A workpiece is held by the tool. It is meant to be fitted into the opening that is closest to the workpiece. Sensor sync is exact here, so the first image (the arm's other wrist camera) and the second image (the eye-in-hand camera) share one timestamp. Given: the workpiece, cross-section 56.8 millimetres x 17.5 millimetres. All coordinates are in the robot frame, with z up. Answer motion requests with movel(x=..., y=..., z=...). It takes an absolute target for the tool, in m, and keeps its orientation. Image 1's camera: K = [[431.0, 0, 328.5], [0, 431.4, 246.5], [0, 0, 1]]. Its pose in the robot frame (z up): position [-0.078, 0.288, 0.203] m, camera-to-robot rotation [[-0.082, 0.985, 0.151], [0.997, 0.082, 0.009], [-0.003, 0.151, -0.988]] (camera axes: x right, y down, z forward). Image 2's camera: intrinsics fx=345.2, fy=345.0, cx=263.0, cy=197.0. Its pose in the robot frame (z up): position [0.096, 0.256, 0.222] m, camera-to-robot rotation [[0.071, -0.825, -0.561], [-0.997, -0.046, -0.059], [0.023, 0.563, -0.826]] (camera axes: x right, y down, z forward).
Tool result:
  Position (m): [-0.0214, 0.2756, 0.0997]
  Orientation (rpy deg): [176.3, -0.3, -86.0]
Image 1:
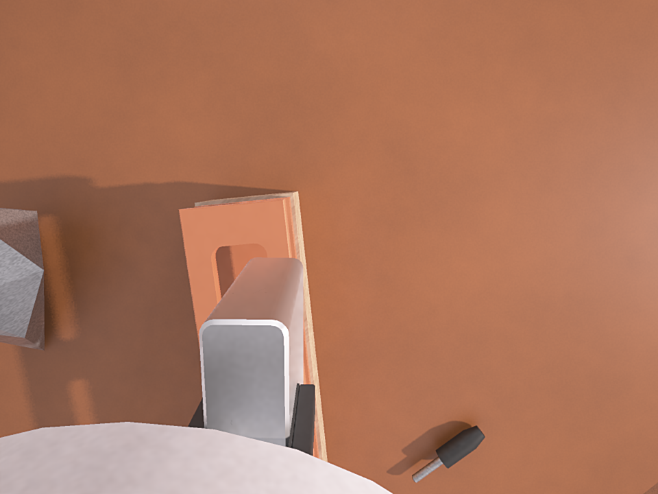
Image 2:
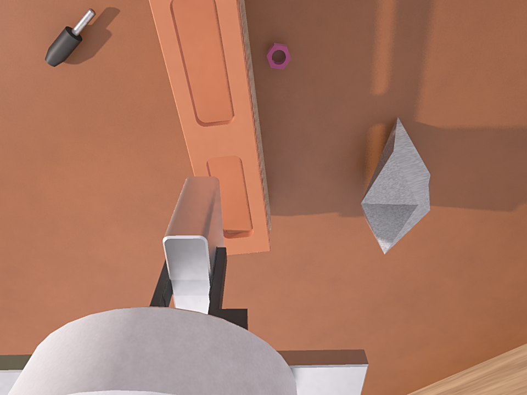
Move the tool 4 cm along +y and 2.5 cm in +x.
movel(x=0.0036, y=0.3156, z=0.0997)
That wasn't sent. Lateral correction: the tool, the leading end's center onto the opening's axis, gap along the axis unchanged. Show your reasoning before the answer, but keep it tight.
Now at [-0.0214, 0.2756, 0.0997]
Move by [0.0016, -0.0127, 0.0000]
x: -0.0214 + 0.0016 = -0.0198
y: 0.2756 - 0.0127 = 0.2629
z: 0.0997 + 0.0000 = 0.0997
Answer: movel(x=-0.0198, y=0.2629, z=0.0997)
